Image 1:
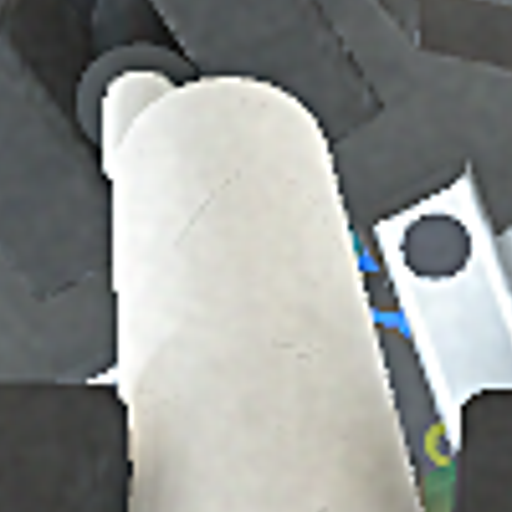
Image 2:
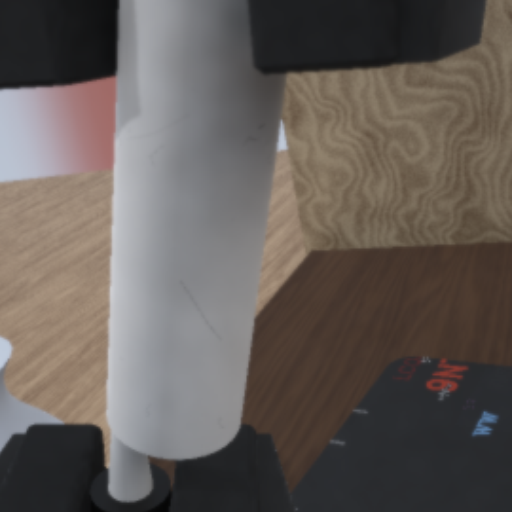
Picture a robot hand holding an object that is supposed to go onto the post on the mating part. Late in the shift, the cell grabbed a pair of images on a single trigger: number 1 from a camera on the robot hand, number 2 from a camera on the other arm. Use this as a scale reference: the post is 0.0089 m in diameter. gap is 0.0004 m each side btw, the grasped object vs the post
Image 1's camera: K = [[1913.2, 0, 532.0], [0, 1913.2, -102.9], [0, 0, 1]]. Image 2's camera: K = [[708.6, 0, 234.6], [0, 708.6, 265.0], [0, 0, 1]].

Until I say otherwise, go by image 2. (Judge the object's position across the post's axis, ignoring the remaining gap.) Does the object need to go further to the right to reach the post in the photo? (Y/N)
N

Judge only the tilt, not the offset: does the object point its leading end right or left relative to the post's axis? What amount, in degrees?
left, 5.4°

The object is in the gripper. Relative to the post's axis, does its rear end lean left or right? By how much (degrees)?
right, 5.4°

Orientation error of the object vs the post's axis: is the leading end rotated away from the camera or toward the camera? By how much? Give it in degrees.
away, 4.1°

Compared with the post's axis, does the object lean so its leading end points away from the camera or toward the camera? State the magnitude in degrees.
away, 4.1°

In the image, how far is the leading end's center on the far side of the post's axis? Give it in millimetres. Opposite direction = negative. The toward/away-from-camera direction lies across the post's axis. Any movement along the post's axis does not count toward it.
-3.1

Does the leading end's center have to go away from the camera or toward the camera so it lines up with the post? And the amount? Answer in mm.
away, 3.1 mm
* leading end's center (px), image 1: (222, 173)
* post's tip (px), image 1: (128, 166)
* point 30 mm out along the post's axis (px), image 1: (60, 489)
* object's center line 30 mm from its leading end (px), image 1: (269, 495)
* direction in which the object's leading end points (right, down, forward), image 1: [-0.22, -0.33, 0.92]
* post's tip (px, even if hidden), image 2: (125, 415)
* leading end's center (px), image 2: (174, 416)
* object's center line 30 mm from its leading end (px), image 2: (201, 87)
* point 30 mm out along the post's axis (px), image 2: (103, 98)
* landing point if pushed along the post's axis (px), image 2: (174, 431)
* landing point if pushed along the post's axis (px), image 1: (223, 159)
